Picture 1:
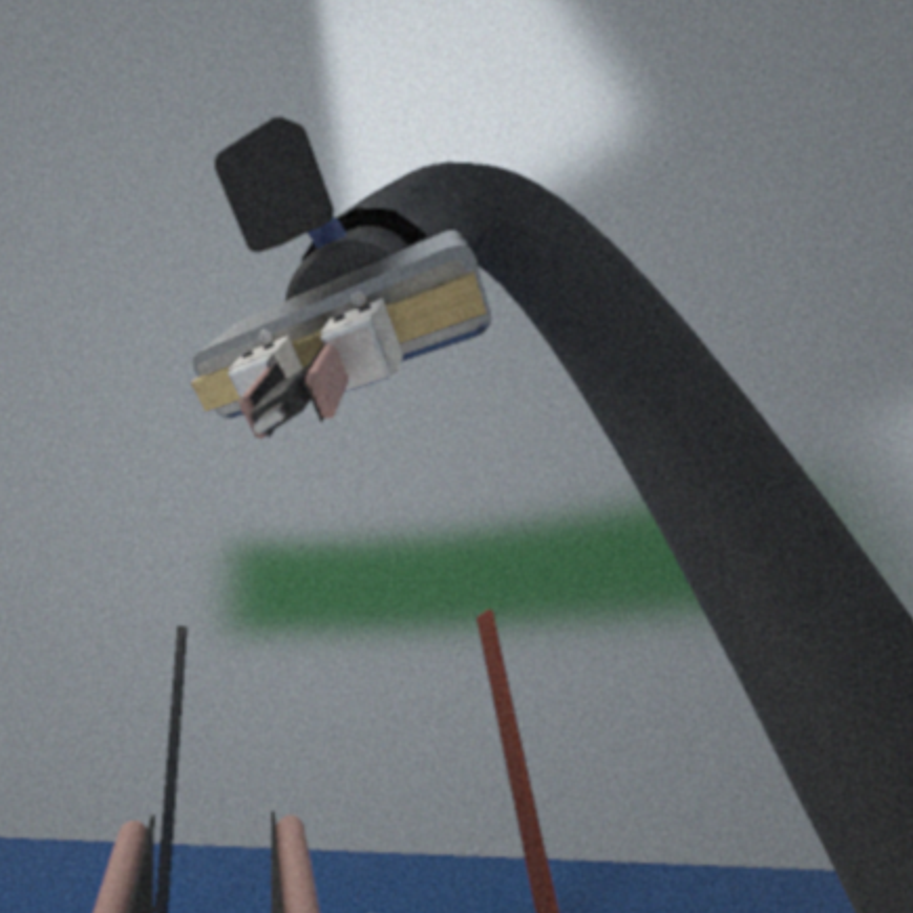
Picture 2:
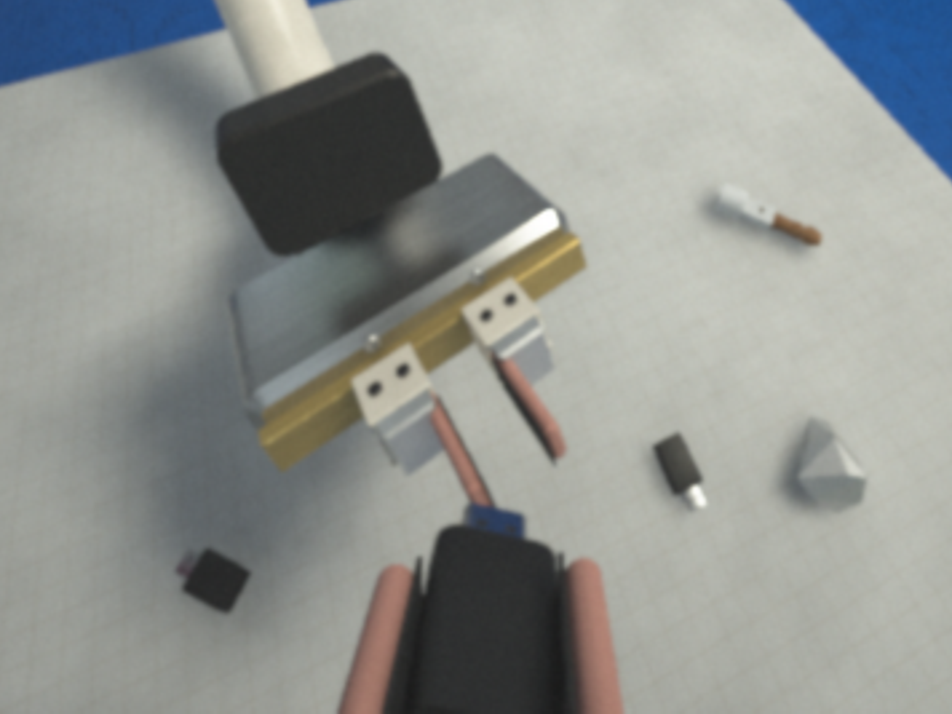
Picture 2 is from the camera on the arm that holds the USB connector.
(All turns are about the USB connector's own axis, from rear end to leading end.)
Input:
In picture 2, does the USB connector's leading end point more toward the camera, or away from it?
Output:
away
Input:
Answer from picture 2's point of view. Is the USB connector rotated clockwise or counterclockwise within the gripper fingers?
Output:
clockwise
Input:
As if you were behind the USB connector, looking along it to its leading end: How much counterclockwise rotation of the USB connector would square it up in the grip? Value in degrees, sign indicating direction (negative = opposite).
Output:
14
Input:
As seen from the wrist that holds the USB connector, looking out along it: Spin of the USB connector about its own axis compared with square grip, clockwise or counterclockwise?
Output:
clockwise
